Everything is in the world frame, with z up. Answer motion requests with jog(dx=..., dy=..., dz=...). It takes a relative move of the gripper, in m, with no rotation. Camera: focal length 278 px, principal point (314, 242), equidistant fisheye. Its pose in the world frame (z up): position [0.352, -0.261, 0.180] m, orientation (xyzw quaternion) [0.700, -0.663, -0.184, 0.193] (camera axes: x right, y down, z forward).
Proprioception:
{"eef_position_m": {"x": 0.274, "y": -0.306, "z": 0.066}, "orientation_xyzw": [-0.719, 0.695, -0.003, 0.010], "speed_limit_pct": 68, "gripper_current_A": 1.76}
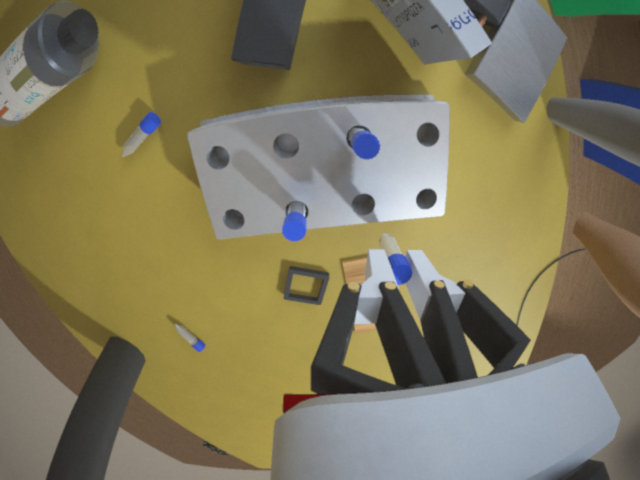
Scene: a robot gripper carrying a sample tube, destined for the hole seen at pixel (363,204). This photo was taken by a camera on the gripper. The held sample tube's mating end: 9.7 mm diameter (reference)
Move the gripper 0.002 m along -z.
jog(dx=0.000, dy=0.000, dz=-0.002)
